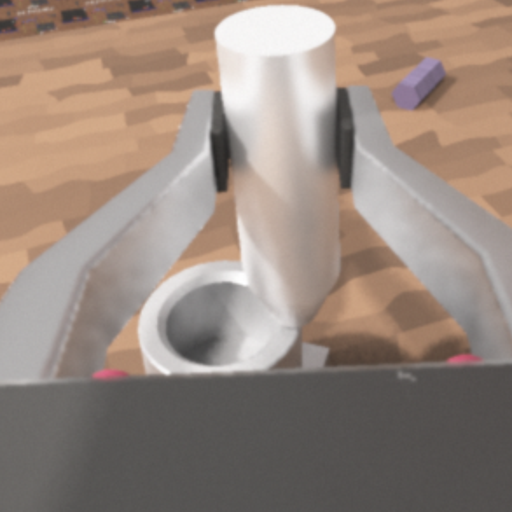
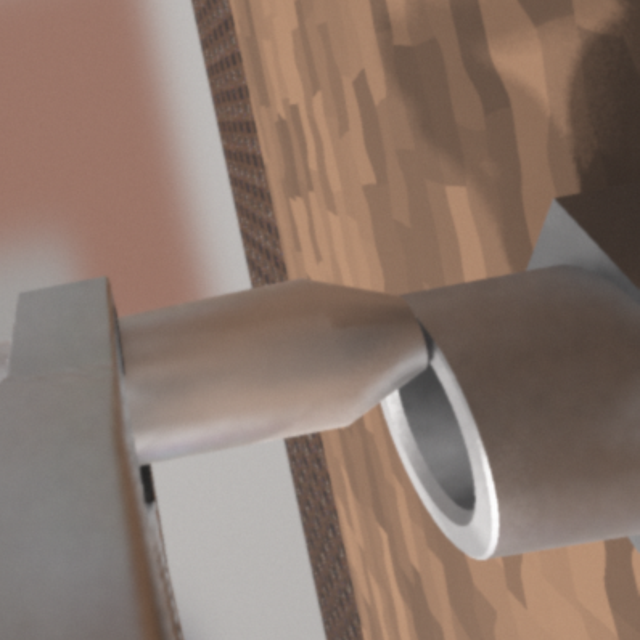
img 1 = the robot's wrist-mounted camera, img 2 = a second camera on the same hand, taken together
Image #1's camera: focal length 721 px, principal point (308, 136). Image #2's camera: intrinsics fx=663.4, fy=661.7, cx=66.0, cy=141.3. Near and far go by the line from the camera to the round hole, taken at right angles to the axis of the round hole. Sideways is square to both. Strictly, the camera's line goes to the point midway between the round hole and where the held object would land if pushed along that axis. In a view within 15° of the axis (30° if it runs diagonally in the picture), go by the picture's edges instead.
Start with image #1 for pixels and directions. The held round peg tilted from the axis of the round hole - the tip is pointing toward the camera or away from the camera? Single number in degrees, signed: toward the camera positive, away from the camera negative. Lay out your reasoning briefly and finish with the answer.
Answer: Tip at (294, 309)
50 mm back along its center line: (281, 121)
If it were straight, that would be at (290, 122)
The difference has a component of 2.2 px away from the camera
At about 2.84 px/mm, that's 2.2 / 2.84 = 0.8 mm
Its tail end leans asin(0.8 / 50) = 1° that way, so its tip points toward the camera
Answer: 1
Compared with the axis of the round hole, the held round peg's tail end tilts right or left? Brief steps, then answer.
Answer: Tip at (294, 309)
50 mm back along its center line: (281, 121)
If it were straight, that would be at (290, 122)
The difference has a component of 8.7 px left
At about 5.29 px/mm, that's 8.7 / 5.29 = 1.6 mm
Its tail end leans asin(1.6 / 50) = 2° that way, so its tip points right
Answer: Left
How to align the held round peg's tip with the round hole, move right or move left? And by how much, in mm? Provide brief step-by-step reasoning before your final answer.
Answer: Tip at (294, 309), round hole at (220, 315)
Gap along the axis ≈ 1.2 mm
Pushed straight in, it lands at (294, 313)
Its miss has a component of 74.3 px right
Scale that way ≈ 4.42 px/mm
Offset = 74.3 / 4.42 = 16.8 mm
Answer: Left, 16.8 mm
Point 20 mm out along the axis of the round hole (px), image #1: (213, 249)
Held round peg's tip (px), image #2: (408, 331)
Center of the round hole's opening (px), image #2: (420, 419)
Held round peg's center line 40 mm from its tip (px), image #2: (136, 387)
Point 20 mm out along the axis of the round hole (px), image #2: (289, 442)
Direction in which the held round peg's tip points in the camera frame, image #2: [0.97, -0.23, -0.09]
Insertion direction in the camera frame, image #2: [0.98, -0.21, -0.07]
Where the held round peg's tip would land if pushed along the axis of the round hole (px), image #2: (417, 330)
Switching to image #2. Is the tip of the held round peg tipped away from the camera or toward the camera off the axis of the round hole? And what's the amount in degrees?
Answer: Toward, 2°
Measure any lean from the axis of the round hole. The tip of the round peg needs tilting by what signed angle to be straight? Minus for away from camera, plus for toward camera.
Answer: -2°
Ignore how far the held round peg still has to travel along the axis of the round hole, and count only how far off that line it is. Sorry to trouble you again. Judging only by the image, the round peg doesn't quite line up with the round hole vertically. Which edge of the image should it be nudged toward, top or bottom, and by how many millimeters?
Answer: Bottom, 12.0 mm
